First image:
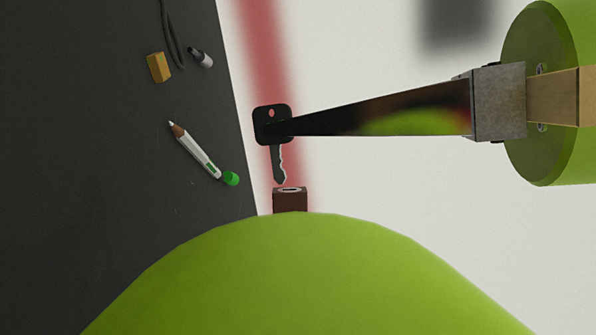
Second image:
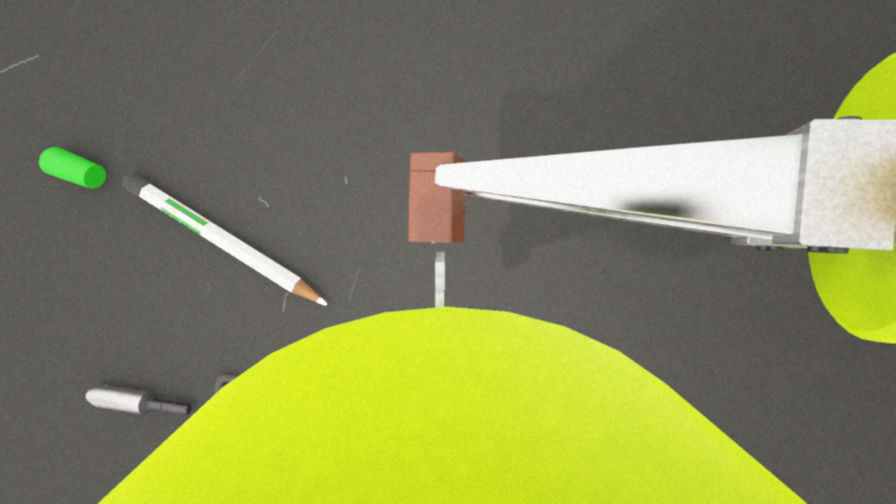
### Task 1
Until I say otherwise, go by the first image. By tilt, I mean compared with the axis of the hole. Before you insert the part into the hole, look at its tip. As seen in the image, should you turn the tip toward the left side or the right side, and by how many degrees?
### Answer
The left side, 6.0 degrees
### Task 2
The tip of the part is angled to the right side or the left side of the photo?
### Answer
It is angled to the right side.
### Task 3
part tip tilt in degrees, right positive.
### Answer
6.0
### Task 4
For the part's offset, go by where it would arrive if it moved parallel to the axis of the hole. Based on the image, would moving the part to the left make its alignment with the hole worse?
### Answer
Yes
